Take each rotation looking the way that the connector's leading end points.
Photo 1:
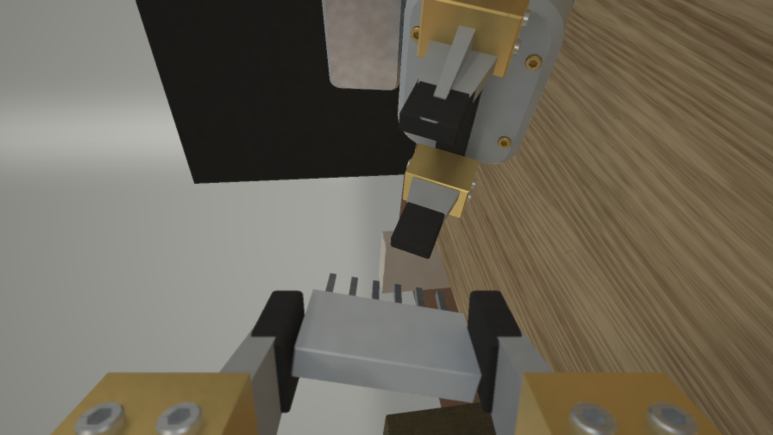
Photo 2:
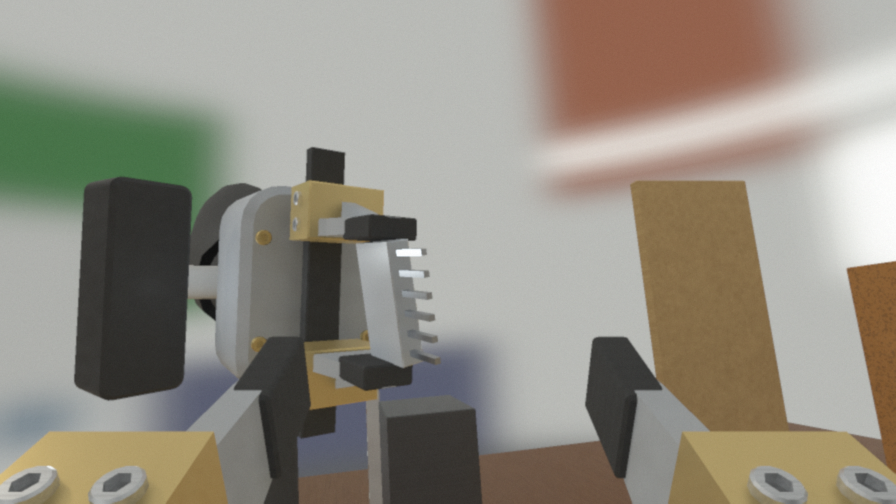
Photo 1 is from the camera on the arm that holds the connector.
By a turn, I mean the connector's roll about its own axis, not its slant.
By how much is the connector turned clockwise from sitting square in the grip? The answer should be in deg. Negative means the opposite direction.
10.6
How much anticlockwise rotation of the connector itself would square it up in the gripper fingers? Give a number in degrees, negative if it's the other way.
10.6
